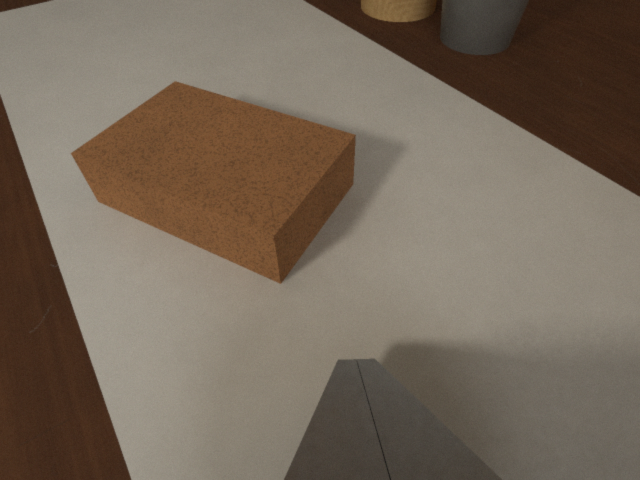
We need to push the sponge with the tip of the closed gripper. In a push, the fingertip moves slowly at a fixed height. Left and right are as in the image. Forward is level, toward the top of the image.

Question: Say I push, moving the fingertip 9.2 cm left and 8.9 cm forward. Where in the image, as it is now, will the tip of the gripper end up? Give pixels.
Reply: (142, 193)

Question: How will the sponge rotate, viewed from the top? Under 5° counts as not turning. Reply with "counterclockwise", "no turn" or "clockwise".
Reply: clockwise

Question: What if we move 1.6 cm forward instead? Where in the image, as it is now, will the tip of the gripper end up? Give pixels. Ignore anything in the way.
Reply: (353, 339)
